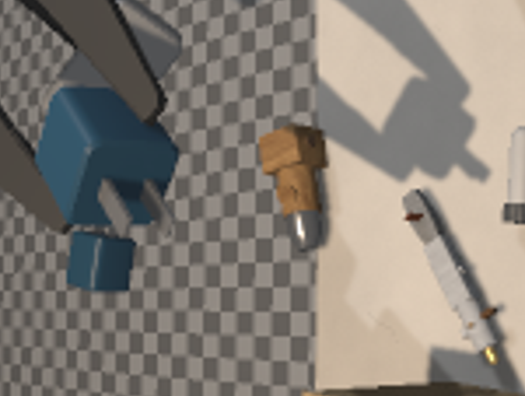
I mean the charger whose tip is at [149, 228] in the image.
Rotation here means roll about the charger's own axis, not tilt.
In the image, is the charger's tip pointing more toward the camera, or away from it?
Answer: Toward

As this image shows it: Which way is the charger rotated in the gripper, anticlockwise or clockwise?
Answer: Anticlockwise
